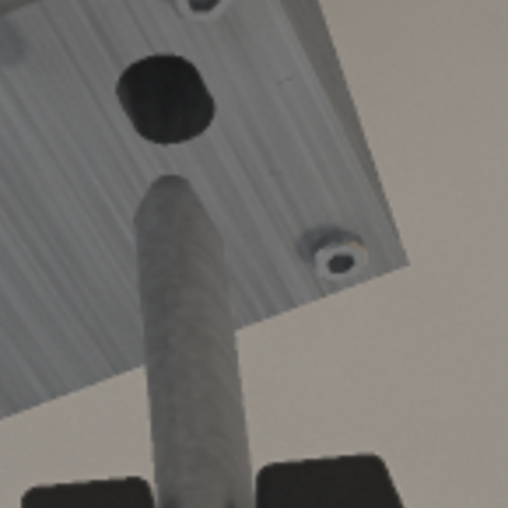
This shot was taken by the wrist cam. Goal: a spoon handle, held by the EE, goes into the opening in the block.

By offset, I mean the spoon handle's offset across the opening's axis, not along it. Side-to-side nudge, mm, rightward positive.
1.2 mm
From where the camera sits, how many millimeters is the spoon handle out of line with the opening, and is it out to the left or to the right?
1.2 mm, to the left
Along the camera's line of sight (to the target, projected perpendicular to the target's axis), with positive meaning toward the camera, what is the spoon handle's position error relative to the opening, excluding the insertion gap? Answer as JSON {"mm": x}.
{"mm": -0.7}
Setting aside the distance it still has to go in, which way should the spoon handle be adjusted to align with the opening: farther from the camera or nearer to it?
Nearer
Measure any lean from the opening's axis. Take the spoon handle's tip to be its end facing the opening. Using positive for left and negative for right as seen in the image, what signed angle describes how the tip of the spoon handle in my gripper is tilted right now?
-6°
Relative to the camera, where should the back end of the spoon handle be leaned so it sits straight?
Away from the camera
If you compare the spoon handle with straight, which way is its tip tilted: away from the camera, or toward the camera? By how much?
Away from the camera, 2 degrees
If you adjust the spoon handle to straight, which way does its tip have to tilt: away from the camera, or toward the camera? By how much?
Toward the camera, 2 degrees
